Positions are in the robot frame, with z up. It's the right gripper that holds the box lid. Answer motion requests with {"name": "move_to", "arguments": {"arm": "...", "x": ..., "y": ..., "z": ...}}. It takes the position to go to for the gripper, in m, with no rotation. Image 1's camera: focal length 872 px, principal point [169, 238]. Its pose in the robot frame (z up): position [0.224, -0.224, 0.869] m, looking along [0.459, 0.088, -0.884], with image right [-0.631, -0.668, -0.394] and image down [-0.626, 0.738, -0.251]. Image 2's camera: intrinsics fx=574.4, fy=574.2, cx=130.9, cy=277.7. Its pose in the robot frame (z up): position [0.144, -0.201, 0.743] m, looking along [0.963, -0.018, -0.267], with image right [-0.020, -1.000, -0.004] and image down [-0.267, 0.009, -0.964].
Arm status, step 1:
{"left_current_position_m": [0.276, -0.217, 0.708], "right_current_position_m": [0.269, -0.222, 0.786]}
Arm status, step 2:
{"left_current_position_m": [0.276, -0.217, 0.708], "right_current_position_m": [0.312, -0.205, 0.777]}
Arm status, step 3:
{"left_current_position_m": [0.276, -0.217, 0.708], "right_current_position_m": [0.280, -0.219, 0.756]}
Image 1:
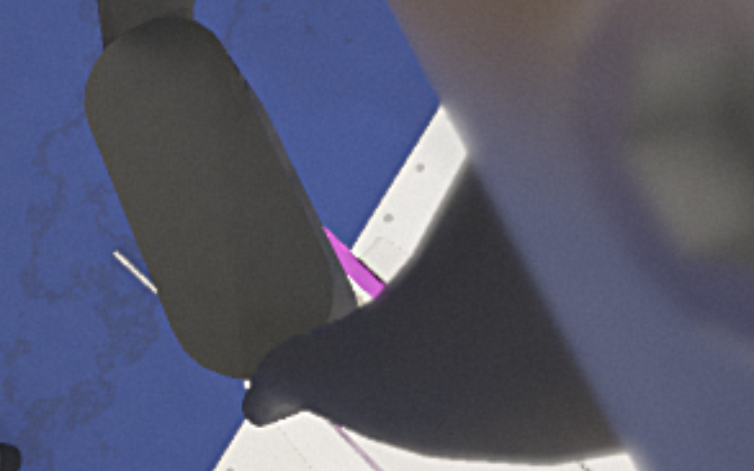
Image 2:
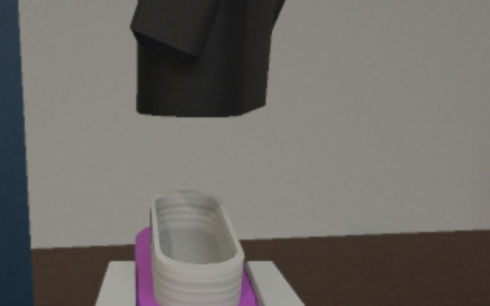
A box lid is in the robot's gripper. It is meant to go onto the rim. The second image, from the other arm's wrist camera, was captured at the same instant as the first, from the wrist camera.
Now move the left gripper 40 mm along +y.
{"name": "move_to", "arguments": {"arm": "left", "x": 0.276, "y": -0.177, "z": 0.708}}
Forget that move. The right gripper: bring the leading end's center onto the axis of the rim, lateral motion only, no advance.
{"name": "move_to", "arguments": {"arm": "right", "x": 0.269, "y": -0.215, "z": 0.754}}
